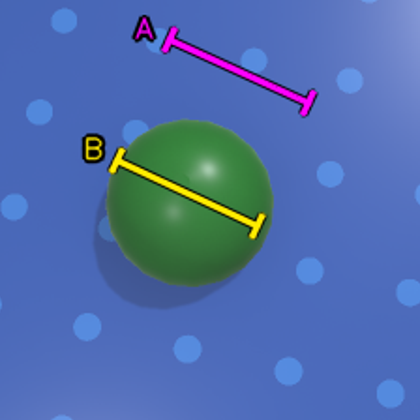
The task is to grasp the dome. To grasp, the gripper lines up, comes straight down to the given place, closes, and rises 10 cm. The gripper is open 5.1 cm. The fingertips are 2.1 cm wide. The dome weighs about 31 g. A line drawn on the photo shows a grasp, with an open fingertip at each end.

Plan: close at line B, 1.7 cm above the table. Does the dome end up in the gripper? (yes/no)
no
